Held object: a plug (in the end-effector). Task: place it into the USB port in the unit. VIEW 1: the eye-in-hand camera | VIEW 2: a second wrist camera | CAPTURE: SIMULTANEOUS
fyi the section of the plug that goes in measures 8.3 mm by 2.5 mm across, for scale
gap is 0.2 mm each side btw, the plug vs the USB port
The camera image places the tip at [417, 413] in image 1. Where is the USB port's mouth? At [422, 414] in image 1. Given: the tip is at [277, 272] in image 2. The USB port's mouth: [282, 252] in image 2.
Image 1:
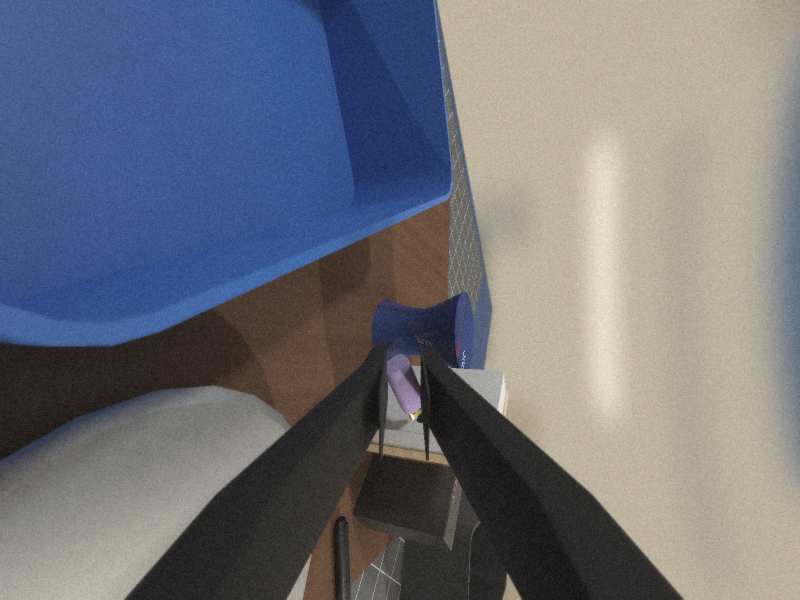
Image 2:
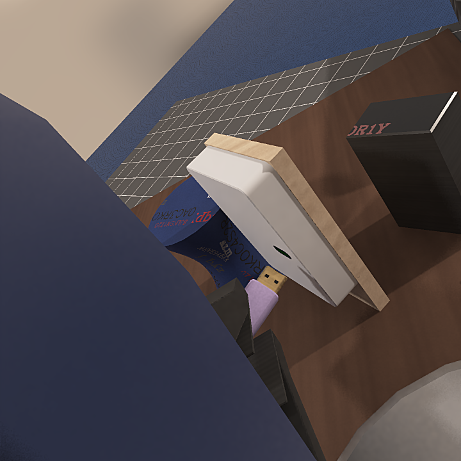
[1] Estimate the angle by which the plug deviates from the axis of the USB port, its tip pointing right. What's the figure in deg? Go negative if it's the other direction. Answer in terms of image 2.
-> -7

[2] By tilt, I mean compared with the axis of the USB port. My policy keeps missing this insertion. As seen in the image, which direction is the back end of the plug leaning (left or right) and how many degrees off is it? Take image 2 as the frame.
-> Right, 7 degrees

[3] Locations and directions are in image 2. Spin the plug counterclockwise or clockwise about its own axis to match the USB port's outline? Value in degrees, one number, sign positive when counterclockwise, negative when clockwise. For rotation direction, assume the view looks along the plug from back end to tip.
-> 39

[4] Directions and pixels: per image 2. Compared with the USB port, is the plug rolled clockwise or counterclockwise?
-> clockwise

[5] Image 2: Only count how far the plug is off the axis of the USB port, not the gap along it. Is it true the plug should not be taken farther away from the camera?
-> No

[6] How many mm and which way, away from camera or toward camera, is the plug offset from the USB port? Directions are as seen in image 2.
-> 5 mm toward the camera.

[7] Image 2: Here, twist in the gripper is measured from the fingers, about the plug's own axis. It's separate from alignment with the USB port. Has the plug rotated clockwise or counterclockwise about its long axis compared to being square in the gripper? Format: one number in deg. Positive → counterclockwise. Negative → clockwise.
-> 33

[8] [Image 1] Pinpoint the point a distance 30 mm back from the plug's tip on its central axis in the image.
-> [398, 369]

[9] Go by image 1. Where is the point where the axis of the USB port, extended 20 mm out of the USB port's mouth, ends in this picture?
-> [414, 382]

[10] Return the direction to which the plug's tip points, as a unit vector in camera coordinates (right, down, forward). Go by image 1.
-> [0.28, 0.78, 0.56]

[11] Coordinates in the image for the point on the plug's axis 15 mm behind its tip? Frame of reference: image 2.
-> [251, 308]

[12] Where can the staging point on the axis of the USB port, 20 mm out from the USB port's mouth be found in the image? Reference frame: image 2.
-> [243, 294]

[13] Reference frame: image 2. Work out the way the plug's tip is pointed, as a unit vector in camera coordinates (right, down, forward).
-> [0.58, -0.77, 0.27]

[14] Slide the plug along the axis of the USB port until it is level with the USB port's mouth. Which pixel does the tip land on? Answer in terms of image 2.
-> [291, 256]

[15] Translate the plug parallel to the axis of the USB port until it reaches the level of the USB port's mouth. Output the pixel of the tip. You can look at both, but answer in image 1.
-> [420, 425]
